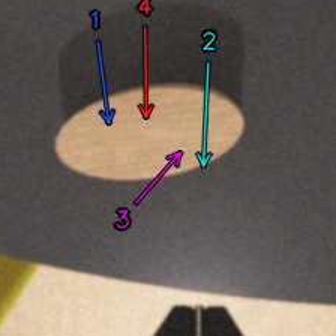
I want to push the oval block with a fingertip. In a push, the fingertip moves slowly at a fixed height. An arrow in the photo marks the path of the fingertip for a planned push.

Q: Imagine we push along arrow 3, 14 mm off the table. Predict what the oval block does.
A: It slides, and turns counterclockwise by about 15° (seen from above).
